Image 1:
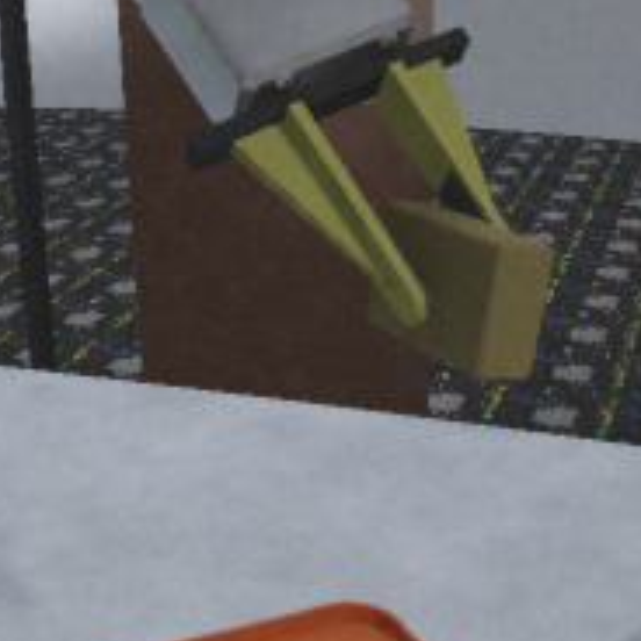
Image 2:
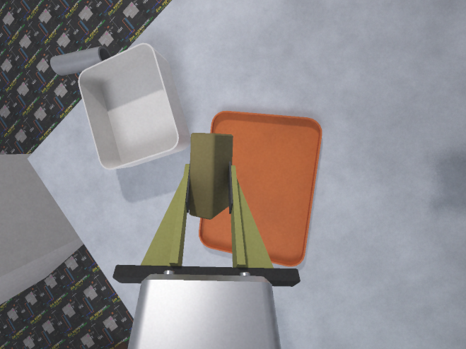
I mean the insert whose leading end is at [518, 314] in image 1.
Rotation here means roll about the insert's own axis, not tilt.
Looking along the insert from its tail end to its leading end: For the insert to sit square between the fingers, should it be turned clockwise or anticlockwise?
Clockwise
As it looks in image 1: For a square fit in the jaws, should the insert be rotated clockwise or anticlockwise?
Anticlockwise
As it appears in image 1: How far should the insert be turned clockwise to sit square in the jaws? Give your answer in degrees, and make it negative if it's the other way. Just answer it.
-26.3
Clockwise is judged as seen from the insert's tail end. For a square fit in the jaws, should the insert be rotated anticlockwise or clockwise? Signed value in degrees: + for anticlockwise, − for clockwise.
-26.3
